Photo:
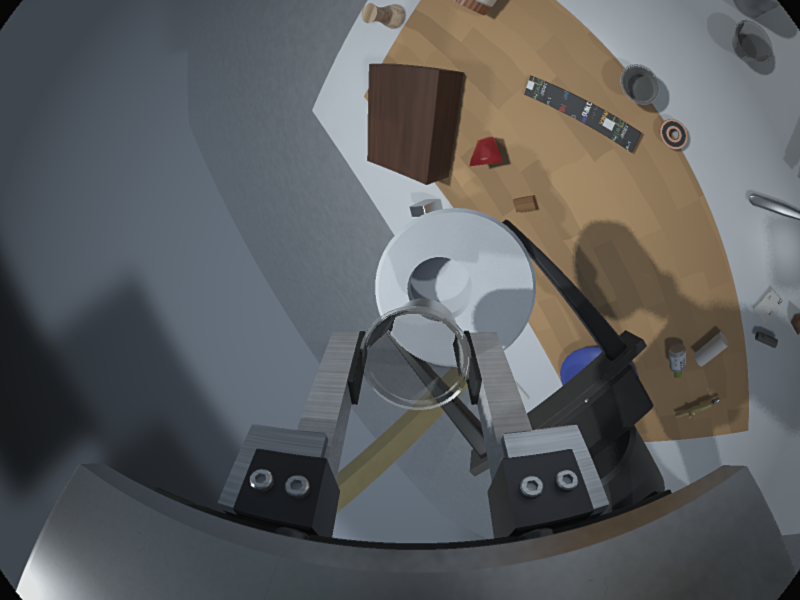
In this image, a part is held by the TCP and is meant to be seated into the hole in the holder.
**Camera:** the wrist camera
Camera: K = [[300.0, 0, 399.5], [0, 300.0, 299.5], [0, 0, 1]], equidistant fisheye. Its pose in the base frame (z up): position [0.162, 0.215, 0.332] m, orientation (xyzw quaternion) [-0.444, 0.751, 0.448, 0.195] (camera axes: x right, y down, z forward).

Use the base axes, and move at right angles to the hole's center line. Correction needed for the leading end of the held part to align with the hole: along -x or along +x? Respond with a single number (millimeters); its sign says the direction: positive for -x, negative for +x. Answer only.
-7
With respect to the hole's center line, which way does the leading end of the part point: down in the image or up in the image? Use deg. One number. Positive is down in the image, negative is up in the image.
0
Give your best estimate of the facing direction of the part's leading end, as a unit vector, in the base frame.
[0.00, 0.68, -0.73]
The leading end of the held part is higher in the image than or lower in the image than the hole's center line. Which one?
lower
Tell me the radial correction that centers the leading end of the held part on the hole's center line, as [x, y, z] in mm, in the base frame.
[7.2, -7.6, -7.1]
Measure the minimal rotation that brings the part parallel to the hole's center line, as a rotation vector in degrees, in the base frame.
[0, 0, 0]
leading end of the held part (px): [423, 331]
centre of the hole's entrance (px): [439, 289]
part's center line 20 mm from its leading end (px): [418, 350]
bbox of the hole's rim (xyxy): [407, 257, 472, 321]
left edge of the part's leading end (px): [390, 329]
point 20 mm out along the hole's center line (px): [437, 298]
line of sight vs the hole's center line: 11 deg
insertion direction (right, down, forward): [0.17, -0.22, 0.96]
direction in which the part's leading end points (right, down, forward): [0.17, -0.22, 0.96]
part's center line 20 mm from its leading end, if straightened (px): [418, 350]
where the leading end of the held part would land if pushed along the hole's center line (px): [429, 312]
